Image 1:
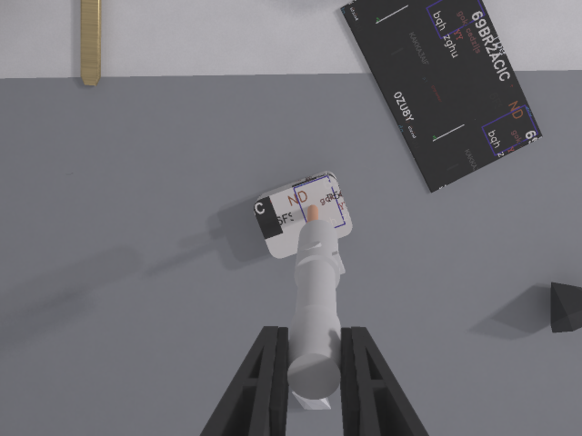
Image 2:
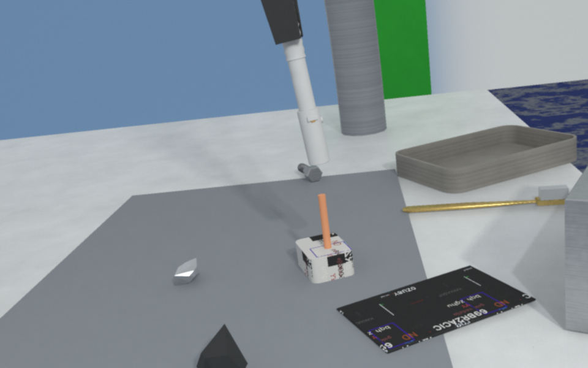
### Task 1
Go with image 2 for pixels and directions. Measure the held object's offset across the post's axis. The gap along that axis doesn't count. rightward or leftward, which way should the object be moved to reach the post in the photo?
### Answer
leftward

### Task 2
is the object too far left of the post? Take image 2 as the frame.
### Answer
no

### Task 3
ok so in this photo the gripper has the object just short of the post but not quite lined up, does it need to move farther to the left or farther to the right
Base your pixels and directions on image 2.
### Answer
farther to the left

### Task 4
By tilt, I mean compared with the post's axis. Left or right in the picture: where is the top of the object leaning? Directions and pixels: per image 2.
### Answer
Left

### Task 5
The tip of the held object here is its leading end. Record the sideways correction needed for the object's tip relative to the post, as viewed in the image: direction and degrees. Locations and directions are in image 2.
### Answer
Left, 6°

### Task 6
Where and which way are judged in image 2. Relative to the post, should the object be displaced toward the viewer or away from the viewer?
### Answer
Away from the viewer
